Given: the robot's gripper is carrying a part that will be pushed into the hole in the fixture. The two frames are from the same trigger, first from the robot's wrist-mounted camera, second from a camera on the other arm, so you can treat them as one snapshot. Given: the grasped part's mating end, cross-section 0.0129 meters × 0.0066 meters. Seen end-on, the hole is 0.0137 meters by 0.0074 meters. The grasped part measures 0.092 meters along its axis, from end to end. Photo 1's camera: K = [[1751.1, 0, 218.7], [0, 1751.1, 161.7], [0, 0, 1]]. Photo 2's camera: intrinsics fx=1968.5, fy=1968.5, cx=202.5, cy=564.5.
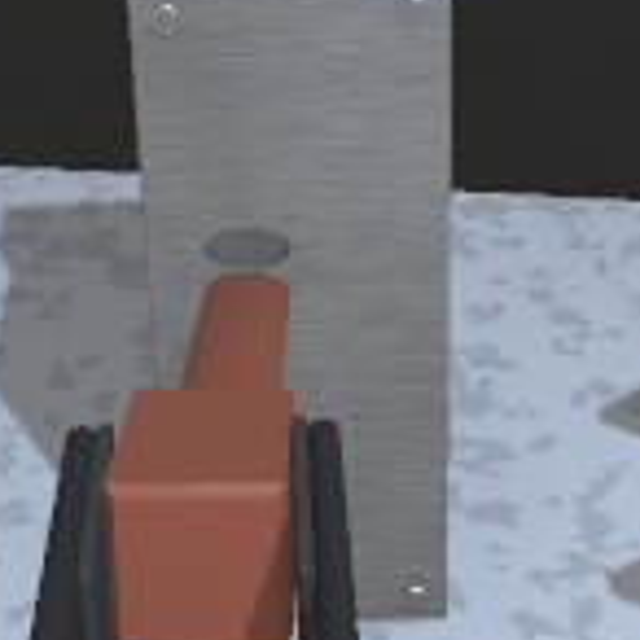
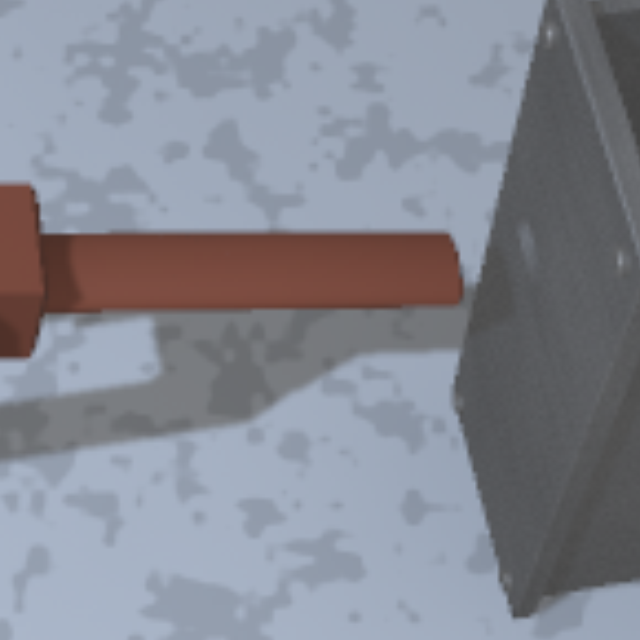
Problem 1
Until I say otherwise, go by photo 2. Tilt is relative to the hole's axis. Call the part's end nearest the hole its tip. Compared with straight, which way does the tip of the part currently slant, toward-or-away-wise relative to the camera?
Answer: Away from the camera
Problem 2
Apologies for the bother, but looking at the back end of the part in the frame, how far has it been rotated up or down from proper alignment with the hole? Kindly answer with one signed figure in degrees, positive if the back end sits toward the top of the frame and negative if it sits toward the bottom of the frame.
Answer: +8°
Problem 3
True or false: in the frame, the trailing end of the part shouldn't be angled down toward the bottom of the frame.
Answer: False
